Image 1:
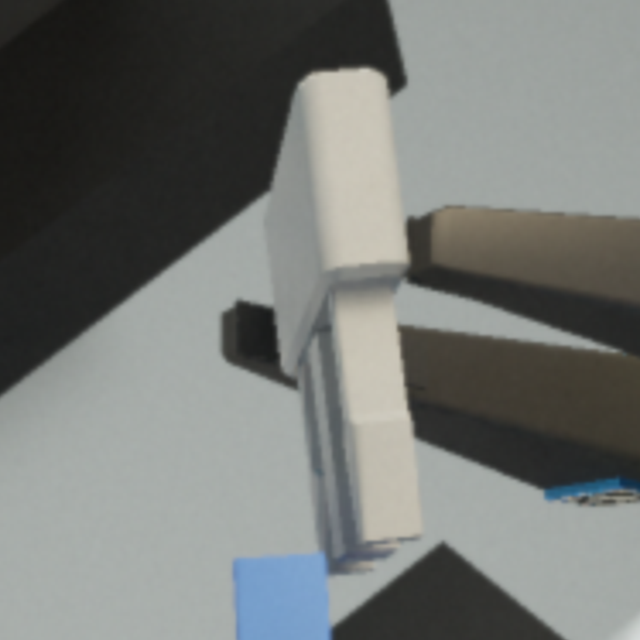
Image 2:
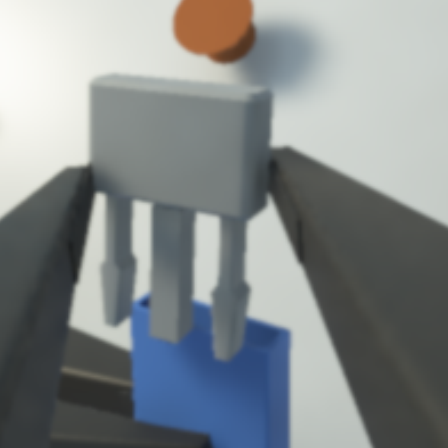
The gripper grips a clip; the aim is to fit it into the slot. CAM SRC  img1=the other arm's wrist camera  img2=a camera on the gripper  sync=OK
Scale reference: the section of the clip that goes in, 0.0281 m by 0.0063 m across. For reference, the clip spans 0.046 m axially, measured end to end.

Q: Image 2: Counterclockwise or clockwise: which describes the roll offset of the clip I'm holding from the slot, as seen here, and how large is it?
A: Counterclockwise, 8°.

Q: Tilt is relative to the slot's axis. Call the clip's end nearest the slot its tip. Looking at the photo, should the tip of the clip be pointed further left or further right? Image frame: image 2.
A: It should be pointed further right.

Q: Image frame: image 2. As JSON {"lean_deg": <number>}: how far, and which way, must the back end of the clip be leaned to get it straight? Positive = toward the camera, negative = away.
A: {"lean_deg": 2}

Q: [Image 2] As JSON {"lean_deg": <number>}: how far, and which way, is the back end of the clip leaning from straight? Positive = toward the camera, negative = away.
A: {"lean_deg": -2}

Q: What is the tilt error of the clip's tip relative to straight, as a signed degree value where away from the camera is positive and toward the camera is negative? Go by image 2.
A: -2°

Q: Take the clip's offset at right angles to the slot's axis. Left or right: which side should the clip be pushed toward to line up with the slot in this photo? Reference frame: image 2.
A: right

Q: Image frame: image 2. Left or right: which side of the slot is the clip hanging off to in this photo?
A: left

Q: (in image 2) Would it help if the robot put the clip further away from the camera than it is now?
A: Yes

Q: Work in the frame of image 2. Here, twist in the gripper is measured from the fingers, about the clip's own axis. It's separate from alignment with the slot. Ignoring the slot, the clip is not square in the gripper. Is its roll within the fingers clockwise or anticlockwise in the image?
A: Clockwise
